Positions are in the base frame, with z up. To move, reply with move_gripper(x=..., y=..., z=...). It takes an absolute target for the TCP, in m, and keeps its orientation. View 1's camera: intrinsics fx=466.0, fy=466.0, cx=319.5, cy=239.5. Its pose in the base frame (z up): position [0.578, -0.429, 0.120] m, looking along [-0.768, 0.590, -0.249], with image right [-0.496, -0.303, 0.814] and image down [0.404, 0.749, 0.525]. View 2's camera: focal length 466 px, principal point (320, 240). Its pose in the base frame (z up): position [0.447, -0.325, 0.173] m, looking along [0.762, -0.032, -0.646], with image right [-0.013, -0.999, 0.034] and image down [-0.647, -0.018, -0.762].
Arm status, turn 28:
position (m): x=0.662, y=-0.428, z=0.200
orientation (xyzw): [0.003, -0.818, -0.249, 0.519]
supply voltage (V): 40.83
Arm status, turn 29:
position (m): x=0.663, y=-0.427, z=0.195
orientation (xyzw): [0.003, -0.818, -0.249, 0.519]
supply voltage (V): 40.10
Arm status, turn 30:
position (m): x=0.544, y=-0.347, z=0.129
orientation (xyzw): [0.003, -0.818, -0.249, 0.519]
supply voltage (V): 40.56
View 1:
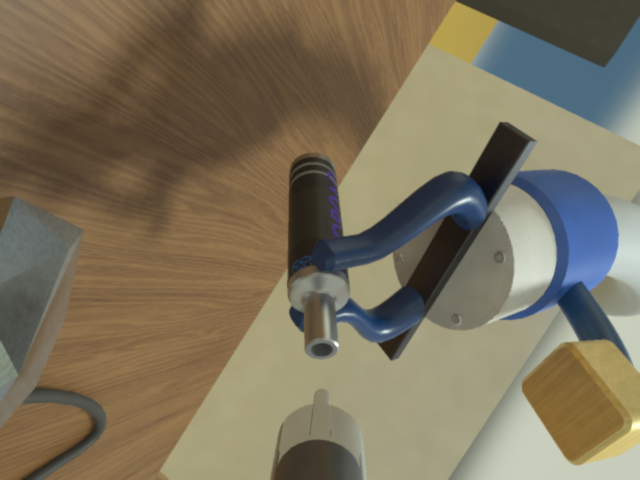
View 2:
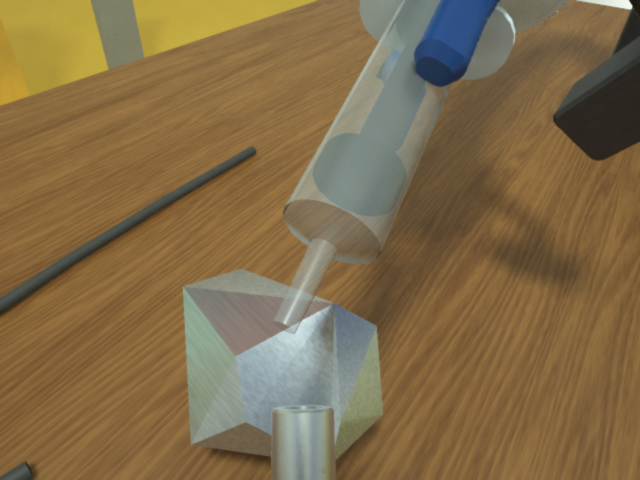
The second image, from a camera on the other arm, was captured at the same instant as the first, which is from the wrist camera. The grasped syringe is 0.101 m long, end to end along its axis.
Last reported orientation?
[0.003, -0.818, -0.249, 0.519]
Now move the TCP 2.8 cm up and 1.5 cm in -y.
move_gripper(x=0.544, y=-0.362, z=0.157)
